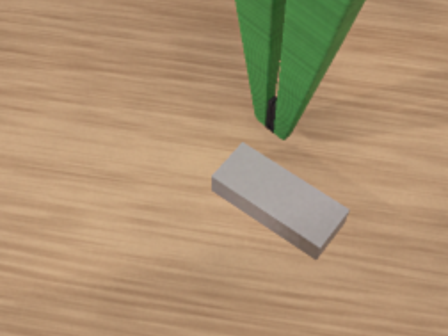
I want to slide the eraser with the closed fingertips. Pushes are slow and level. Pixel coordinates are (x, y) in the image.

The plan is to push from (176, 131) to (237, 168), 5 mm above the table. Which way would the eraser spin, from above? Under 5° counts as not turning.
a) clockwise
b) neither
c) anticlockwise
b
